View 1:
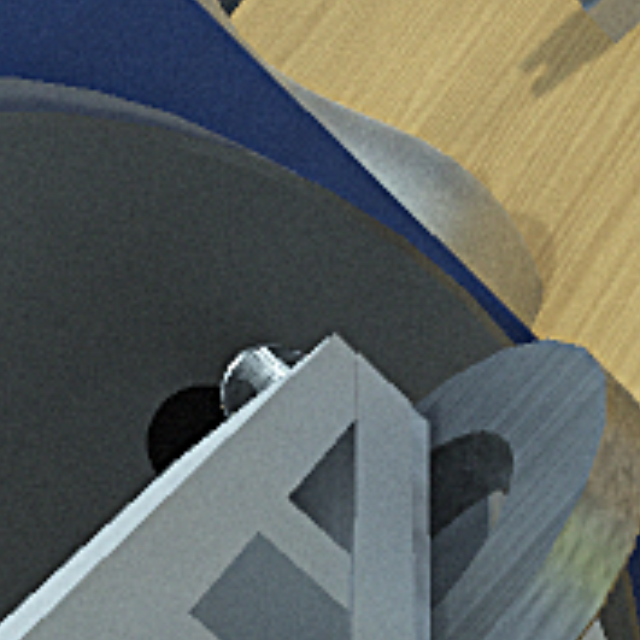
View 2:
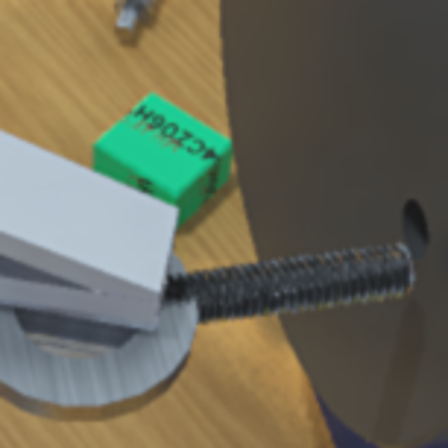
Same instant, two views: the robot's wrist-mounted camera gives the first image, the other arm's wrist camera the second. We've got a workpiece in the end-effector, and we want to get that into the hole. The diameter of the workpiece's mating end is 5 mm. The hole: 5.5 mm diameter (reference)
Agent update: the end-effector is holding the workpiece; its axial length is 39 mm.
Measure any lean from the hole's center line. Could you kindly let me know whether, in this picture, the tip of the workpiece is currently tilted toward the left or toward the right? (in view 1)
The tip is tilted toward the right.
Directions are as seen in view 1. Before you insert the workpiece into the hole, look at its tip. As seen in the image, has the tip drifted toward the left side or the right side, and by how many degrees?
The right side, 3 degrees
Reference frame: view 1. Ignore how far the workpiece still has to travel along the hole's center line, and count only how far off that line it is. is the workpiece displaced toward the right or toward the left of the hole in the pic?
toward the right
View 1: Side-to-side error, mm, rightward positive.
2.9 mm
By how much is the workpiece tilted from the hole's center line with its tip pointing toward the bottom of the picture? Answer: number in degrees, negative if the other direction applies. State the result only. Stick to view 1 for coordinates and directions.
0
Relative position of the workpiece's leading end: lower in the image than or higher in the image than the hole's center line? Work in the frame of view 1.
higher
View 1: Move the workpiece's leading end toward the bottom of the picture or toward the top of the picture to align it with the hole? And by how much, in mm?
down, 2.8 mm
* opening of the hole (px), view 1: (199, 438)
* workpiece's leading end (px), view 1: (267, 390)
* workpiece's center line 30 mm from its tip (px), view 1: (436, 579)
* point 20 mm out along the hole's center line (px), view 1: (308, 555)
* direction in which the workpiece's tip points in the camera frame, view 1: [-0.31, -0.05, 0.95]
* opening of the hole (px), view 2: (415, 229)
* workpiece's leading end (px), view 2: (403, 269)
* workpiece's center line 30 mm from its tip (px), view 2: (70, 315)
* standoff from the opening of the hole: 2.6 mm
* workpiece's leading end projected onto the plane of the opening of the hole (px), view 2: (431, 264)
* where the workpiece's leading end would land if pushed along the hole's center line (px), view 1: (254, 378)
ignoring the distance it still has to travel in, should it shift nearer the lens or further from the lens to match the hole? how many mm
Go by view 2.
further from the lens, 2.2 mm
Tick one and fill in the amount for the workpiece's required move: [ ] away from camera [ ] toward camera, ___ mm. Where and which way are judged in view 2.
Away from camera, 2.2 mm
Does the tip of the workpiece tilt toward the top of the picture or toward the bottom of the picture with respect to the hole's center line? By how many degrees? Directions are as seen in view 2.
down, 3 deg
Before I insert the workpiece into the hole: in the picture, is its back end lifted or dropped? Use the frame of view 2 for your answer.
Lifted
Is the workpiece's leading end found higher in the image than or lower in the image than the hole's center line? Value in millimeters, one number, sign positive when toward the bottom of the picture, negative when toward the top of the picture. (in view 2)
3.3
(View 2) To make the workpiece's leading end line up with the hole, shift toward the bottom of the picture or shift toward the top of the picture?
up
